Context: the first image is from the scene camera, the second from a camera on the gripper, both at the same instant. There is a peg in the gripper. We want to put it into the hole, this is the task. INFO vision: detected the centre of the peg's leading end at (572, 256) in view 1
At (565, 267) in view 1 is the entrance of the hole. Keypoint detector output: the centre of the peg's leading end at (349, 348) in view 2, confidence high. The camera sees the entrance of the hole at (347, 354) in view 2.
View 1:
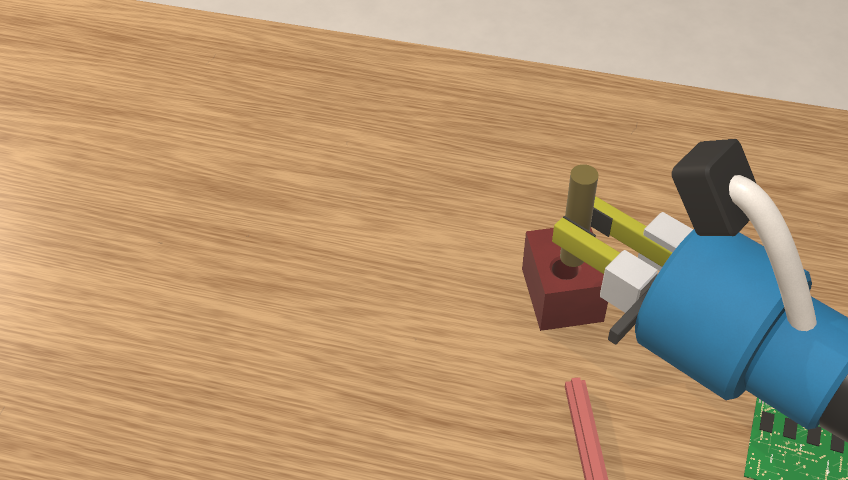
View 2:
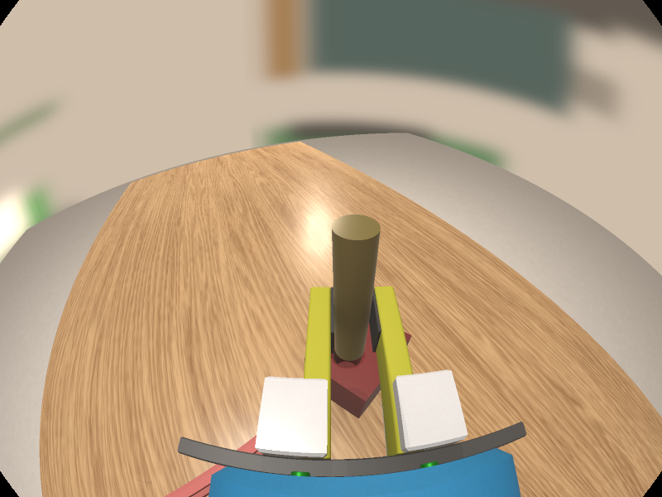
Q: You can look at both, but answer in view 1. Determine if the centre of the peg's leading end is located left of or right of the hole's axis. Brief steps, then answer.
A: Bottom at (572, 256), hole at (565, 267)
Gap along the axis ≈ 13.9 mm
Pushed straight in, it lands at (570, 270)
Its miss has a component of 5.4 px right
Scale that way ≈ 1.57 px/mm
Offset = 5.4 / 1.57 = 3.4 mm
Answer: Right

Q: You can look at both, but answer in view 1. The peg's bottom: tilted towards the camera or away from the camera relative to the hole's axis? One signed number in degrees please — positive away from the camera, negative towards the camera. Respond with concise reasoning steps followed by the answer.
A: If it were straight, the peg would be seen about 40° from end-on
It's seen about 39° from end-on
Its upper end leans 40 - 39 = 1° towards the camera, so its bottom points away from the camera
Answer: 1

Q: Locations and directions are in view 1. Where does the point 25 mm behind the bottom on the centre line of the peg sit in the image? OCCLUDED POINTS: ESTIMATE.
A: (576, 231)

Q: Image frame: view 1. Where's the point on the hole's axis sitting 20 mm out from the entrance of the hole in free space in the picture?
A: (568, 247)

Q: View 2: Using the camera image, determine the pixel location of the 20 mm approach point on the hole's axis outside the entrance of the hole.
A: (349, 336)

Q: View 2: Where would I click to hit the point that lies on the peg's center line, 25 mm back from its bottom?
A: (351, 320)

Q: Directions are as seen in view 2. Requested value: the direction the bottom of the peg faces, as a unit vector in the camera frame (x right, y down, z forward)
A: [0.02, 0.80, 0.60]

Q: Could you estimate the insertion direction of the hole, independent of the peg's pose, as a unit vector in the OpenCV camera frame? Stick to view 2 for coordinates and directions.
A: [0.00, 0.80, 0.60]

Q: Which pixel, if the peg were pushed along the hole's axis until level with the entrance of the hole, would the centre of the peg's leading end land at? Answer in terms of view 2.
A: (348, 359)

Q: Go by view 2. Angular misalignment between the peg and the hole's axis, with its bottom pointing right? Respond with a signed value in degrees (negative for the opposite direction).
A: 1
